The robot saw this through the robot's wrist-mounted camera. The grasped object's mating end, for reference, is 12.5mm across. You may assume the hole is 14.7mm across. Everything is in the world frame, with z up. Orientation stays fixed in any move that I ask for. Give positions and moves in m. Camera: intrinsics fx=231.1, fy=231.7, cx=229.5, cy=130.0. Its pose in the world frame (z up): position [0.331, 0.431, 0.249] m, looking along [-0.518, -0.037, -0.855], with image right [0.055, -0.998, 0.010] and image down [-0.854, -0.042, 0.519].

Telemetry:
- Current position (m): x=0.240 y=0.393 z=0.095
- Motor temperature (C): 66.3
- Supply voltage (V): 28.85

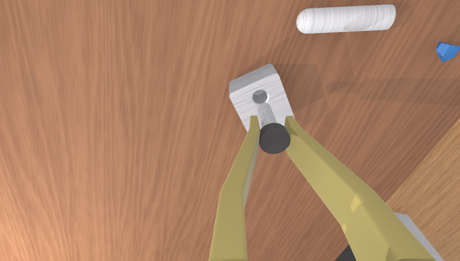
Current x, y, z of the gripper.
x=0.240 y=0.393 z=0.095
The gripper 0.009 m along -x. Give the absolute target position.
x=0.231 y=0.393 z=0.095
